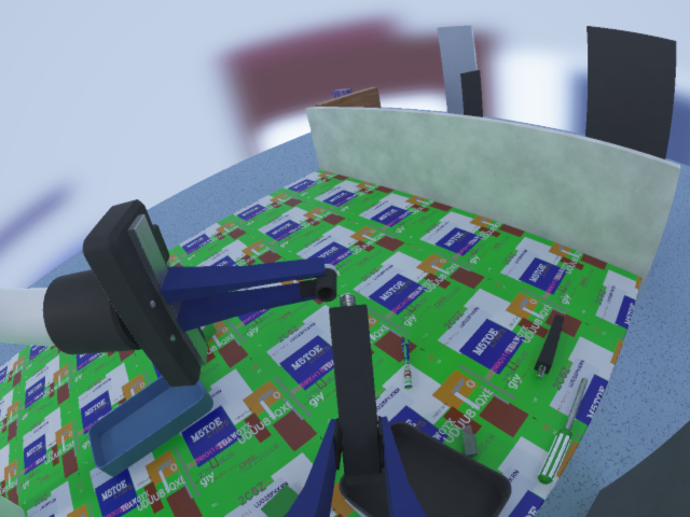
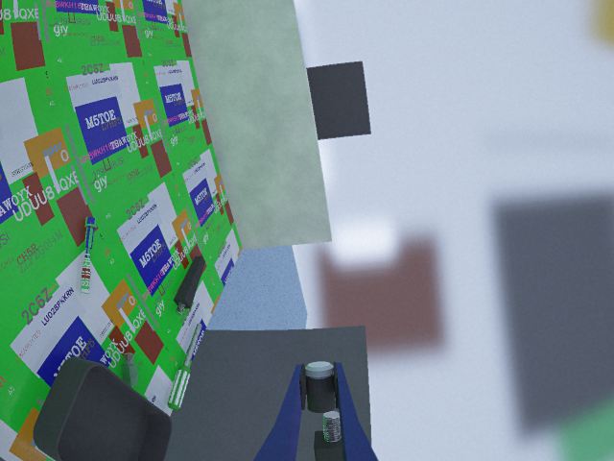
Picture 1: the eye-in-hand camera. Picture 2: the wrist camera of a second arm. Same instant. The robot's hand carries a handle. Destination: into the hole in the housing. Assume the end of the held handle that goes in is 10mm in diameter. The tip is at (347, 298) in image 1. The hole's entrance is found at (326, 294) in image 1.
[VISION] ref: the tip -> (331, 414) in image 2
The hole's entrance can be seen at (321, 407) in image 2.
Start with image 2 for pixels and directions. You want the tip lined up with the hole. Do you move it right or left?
Left
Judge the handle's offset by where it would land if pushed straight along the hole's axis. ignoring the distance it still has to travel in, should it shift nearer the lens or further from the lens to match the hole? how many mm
nearer the lens, 13.9 mm
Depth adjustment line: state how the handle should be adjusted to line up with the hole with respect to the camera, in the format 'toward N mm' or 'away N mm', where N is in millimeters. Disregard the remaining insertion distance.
toward 13.9 mm
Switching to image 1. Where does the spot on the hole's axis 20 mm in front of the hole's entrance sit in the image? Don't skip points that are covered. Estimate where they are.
(325, 316)
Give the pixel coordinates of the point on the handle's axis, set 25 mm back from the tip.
(350, 328)
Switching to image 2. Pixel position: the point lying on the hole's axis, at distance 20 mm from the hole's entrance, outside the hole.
(323, 439)
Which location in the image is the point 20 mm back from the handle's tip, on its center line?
(332, 442)
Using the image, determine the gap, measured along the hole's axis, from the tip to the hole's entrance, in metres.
0.0110
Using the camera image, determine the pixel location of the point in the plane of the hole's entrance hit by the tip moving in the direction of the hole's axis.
(330, 397)
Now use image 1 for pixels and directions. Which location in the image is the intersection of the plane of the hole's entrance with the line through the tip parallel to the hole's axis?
(346, 286)
